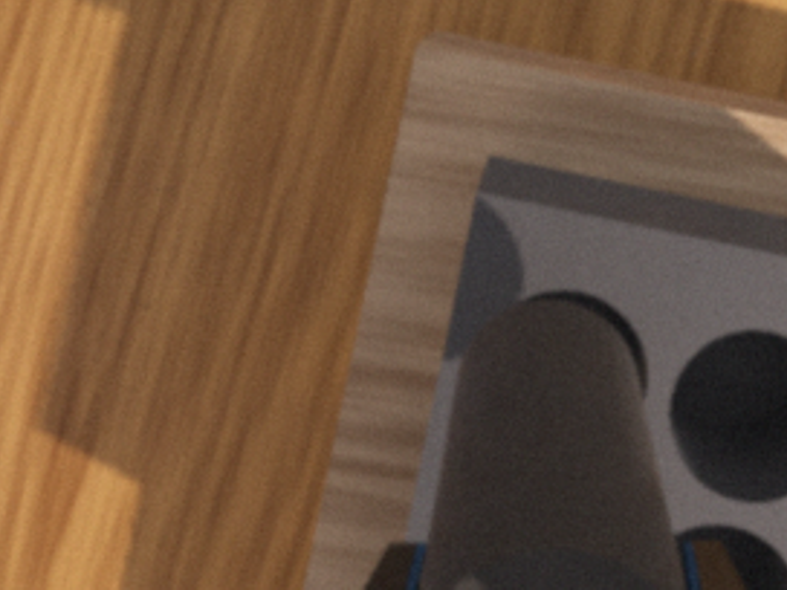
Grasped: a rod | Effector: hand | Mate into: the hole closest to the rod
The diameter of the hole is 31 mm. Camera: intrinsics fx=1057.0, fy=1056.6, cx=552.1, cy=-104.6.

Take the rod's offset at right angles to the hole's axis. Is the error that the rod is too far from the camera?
No
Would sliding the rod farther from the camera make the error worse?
No
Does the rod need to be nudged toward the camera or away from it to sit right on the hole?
Away from it
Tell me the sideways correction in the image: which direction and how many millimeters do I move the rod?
Right, 2.8 mm
